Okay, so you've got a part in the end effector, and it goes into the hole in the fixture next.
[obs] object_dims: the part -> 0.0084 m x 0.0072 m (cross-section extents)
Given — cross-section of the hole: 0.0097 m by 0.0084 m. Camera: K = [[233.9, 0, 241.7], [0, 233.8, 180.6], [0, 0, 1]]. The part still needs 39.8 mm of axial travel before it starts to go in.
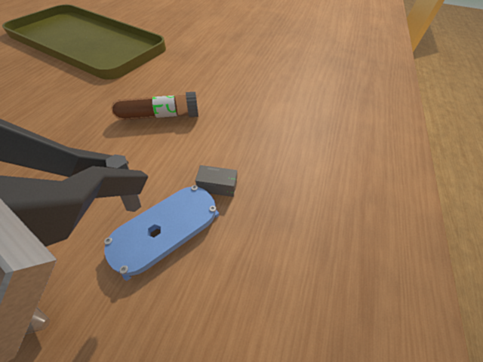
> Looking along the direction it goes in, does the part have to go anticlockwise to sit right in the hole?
No

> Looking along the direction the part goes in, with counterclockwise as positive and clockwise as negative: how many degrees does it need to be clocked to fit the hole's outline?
-14°

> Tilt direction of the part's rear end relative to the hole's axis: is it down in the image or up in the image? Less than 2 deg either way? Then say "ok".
Up

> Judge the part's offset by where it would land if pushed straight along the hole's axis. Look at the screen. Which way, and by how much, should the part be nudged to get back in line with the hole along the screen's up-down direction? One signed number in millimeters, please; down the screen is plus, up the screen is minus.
-3.6 mm

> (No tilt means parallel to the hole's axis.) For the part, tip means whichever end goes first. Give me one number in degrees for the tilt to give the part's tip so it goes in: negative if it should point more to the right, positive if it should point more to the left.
-5°

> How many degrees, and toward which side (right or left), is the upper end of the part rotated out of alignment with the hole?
5° to the right
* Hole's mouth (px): (154, 230)
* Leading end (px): (133, 205)
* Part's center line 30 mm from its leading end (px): (117, 165)
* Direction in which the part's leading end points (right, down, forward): [-0.13, 0.64, 0.76]
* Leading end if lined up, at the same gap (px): (133, 199)
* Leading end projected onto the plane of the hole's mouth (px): (154, 236)
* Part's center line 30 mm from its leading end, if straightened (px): (108, 169)
